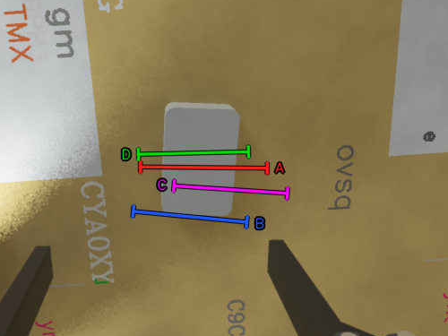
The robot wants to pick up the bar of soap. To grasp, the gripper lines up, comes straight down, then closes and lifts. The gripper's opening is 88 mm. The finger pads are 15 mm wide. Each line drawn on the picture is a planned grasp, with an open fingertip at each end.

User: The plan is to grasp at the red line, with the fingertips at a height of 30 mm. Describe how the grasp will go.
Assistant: The fingers miss it, and close on air.
